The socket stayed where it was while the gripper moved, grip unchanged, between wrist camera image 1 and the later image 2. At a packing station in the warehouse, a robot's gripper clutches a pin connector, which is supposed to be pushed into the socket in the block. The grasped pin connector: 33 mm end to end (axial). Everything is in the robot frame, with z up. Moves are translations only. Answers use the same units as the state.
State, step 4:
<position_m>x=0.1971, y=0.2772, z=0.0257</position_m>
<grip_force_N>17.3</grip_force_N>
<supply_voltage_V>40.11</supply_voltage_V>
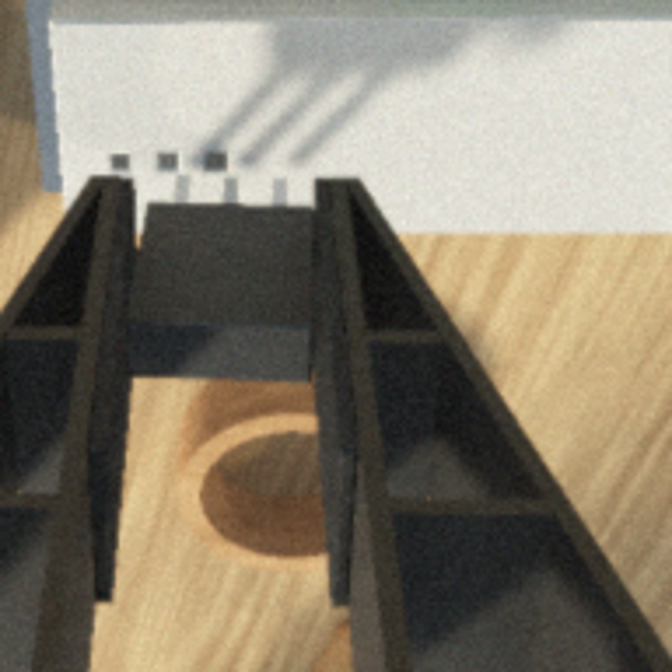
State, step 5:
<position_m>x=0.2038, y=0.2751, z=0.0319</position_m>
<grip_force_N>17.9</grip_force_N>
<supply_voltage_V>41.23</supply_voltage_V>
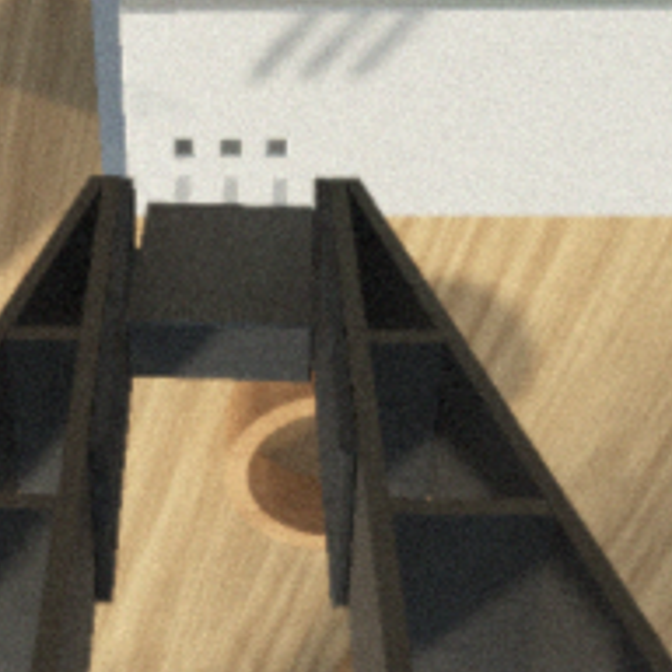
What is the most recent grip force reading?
17.9 N
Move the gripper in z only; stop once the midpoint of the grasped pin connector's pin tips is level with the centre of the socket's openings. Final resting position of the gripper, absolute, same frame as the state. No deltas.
x=0.2038, y=0.2751, z=0.0242
